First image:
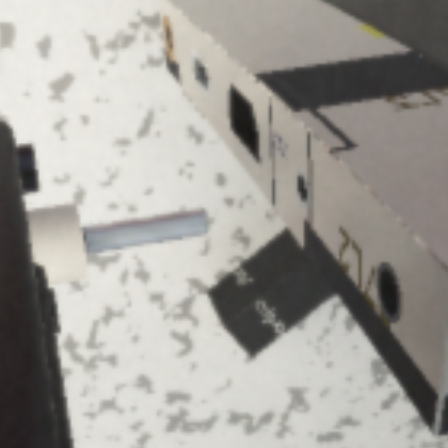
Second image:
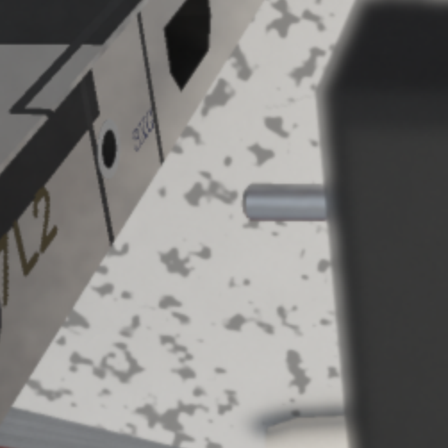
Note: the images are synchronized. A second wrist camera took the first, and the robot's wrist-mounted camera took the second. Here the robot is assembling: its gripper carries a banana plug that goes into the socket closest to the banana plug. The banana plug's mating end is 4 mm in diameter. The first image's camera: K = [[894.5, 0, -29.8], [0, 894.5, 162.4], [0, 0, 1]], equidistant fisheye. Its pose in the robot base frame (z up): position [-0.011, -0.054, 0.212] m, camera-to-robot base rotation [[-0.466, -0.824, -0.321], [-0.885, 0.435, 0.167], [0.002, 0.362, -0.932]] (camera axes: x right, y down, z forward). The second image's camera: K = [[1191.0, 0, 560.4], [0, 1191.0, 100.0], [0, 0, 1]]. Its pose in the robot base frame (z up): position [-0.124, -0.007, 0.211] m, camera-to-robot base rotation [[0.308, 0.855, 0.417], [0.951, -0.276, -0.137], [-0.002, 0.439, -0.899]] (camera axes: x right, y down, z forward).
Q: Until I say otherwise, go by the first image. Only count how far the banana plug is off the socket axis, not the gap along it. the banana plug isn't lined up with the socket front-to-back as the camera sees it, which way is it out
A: forward, toward the camera
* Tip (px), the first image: (207, 220)
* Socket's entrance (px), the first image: (302, 188)
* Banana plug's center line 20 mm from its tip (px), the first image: (67, 243)
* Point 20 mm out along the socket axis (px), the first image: (176, 209)
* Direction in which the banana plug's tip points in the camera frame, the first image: [0.99, -0.15, -0.06]
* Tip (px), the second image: (245, 202)
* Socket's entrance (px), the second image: (108, 149)
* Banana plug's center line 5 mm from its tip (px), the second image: (292, 202)
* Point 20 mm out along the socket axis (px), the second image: (287, 150)
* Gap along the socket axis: 17 mm
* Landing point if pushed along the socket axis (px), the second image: (83, 200)
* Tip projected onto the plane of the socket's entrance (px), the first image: (321, 200)
